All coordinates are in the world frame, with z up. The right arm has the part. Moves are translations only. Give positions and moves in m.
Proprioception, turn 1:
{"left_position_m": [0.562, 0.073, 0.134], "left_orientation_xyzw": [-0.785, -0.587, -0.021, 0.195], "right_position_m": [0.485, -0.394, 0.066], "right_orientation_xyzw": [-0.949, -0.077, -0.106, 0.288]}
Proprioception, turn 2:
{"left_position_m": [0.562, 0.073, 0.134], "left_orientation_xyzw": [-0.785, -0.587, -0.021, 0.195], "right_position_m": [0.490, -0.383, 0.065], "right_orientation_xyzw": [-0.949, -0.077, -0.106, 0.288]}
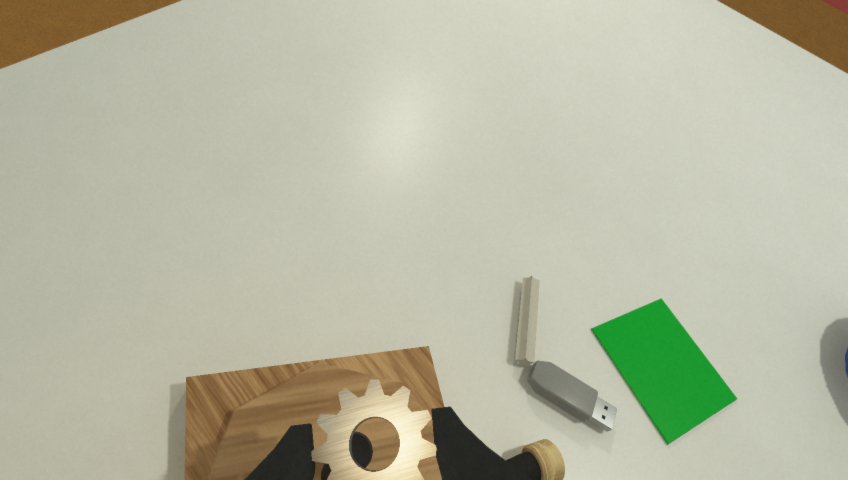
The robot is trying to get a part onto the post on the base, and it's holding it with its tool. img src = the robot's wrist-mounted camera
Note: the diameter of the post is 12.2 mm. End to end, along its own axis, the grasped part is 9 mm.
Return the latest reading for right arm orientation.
[-0.949, -0.077, -0.106, 0.288]
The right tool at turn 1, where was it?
[0.485, -0.394, 0.066]
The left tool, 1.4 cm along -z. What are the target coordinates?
[0.562, 0.073, 0.120]
